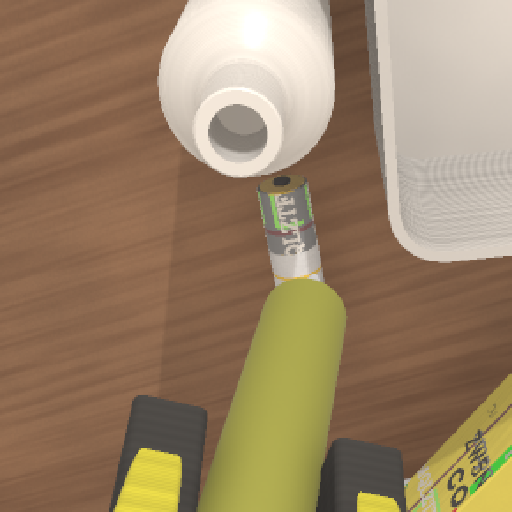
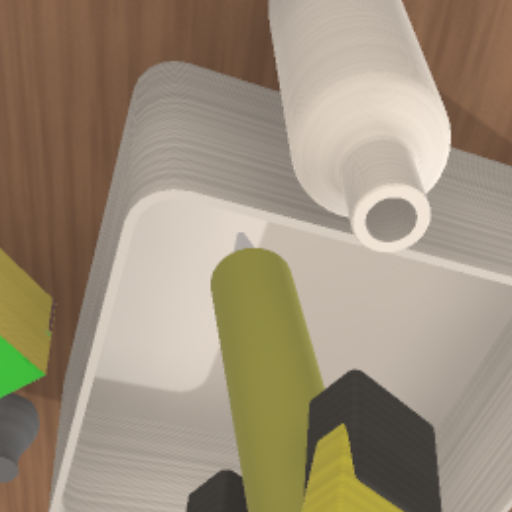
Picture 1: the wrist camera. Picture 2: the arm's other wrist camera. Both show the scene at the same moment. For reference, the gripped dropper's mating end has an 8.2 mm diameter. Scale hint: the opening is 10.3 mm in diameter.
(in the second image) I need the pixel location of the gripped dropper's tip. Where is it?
(241, 235)
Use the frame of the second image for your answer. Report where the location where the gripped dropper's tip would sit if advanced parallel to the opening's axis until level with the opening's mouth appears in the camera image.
(240, 227)
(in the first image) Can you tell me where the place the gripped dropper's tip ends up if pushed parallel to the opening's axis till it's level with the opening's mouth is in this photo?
(314, 271)
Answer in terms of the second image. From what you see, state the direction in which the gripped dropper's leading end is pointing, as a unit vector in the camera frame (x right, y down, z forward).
[-0.21, -0.67, 0.71]
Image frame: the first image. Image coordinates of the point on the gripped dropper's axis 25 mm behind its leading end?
(298, 340)
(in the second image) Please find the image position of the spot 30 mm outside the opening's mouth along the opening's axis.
(418, 320)
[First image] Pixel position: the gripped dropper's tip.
(314, 277)
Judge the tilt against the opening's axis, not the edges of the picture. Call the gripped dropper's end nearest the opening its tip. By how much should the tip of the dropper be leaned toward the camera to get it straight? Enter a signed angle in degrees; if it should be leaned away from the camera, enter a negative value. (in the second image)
4°
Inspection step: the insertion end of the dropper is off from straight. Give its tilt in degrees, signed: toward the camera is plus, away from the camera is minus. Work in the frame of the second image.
-4°
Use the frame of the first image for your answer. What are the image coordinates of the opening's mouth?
(238, 134)
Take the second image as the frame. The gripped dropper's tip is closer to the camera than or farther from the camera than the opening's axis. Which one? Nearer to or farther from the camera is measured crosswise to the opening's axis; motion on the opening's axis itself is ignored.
closer
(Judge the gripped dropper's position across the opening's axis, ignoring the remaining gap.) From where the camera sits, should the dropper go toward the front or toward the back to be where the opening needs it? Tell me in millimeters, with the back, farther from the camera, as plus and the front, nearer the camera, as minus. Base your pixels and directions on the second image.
+4.4 mm
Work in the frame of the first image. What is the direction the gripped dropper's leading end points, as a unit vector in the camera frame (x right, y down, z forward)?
[0.11, -0.55, 0.83]
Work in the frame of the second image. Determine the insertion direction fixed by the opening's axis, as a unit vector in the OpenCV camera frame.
[-0.13, -0.74, 0.66]
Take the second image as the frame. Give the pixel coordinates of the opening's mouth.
(391, 220)
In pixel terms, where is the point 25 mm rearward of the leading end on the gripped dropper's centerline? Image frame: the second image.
(258, 311)
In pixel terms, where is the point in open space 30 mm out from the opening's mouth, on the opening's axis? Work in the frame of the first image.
(224, 199)
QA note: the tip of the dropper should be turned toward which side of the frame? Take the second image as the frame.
Right
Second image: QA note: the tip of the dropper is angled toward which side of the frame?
Left
